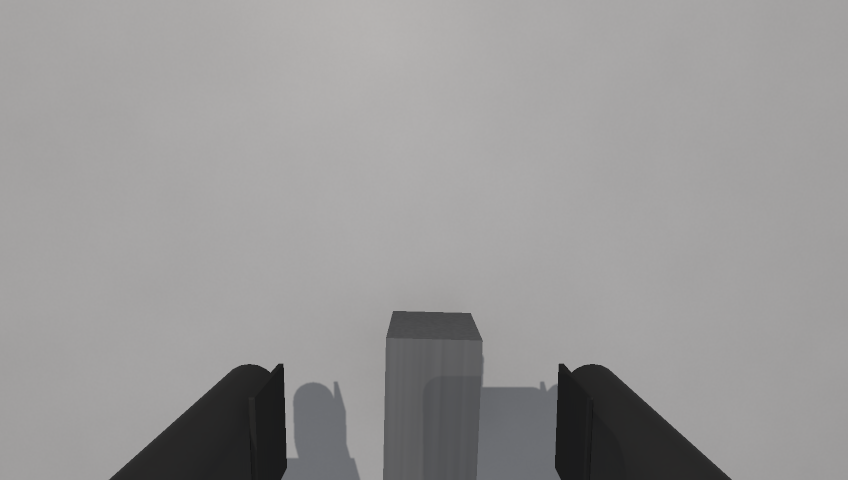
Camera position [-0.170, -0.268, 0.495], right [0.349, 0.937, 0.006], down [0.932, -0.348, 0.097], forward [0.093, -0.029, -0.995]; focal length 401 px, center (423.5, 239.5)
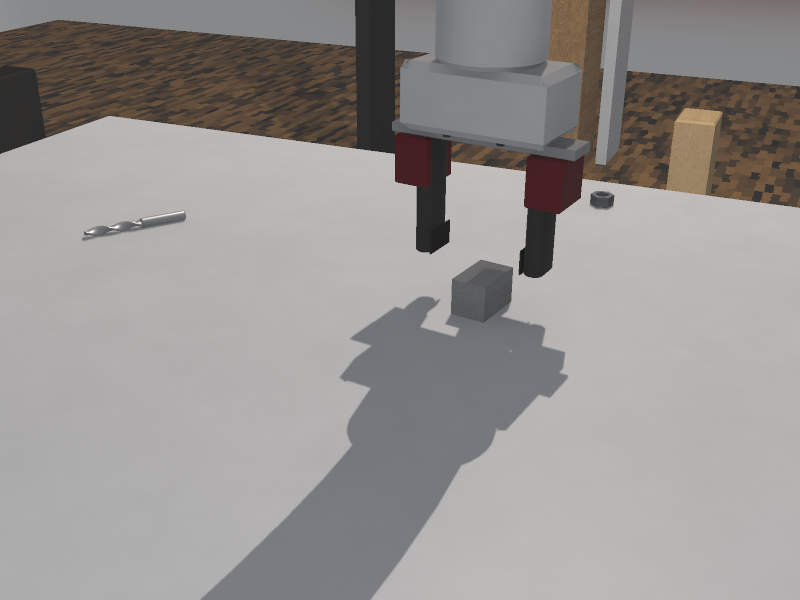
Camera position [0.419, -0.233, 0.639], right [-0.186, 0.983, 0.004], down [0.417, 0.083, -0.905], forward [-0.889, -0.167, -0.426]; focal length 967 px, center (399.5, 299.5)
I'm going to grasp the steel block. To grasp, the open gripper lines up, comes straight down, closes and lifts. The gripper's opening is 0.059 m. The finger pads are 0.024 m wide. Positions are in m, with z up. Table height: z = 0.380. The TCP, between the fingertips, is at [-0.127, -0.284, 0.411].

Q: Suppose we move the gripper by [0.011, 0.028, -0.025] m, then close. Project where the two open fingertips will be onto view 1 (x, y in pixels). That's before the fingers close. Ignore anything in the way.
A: [422, 370] and [632, 370]

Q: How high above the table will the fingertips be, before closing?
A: 0.006 m

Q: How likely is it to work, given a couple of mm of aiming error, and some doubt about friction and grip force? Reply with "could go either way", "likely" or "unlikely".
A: unlikely

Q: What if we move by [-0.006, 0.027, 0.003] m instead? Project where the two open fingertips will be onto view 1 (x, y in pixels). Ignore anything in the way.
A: [391, 352] and [676, 352]

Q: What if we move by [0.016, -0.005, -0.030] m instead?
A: [324, 415] and [522, 414]
